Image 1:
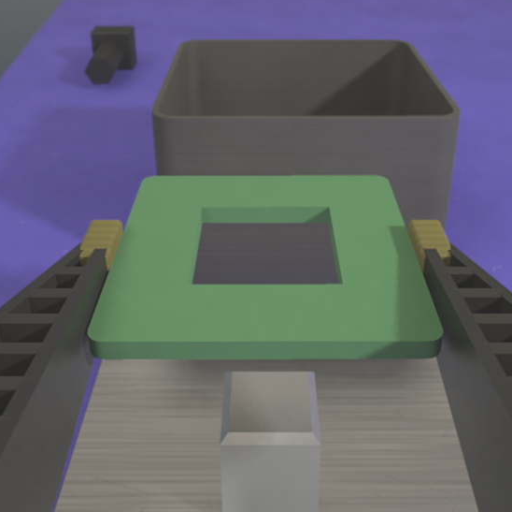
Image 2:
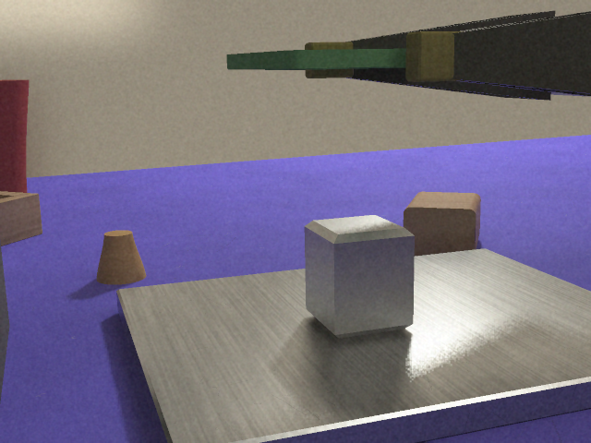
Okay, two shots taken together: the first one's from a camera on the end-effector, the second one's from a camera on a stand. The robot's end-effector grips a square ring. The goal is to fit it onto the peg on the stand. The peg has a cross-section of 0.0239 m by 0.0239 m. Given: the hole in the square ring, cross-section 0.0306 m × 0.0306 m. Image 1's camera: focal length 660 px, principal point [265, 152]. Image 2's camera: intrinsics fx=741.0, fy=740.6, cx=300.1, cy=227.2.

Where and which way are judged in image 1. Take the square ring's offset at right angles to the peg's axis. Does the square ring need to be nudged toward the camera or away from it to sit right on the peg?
Away from it

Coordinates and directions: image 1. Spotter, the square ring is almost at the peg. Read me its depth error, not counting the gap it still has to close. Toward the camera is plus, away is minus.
+2.0 mm

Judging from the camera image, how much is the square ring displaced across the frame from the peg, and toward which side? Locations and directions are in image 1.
1.2 mm toward the left

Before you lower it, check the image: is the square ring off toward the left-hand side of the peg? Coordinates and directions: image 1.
Yes

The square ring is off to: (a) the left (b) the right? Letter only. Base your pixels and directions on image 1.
a
